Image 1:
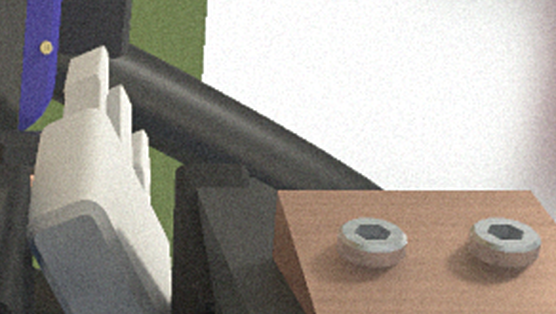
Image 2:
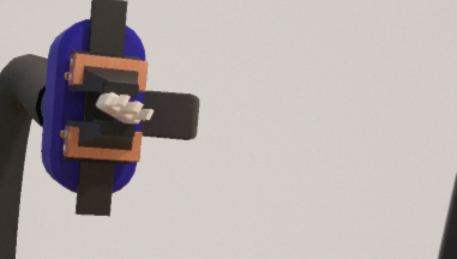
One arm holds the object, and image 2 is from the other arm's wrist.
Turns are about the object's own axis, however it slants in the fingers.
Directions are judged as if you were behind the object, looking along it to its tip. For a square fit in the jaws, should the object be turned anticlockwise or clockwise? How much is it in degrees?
clockwise, 24 degrees

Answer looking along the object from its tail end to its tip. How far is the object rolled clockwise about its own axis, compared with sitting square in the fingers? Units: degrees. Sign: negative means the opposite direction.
-24

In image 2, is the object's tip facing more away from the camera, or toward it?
toward
